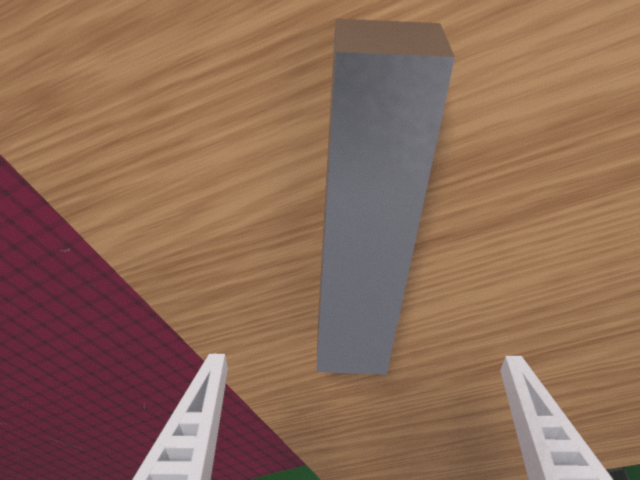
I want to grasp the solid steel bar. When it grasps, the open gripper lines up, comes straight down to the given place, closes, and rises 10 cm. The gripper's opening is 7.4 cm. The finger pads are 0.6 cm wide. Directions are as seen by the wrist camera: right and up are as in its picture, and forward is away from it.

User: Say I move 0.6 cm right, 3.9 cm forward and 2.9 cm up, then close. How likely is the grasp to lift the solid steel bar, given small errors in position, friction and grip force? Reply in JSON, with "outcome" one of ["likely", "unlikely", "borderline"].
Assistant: {"outcome": "borderline"}

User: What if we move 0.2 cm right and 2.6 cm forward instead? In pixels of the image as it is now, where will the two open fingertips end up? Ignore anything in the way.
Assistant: [248, 342] and [481, 343]

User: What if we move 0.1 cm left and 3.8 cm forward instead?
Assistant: [244, 335] and [462, 336]
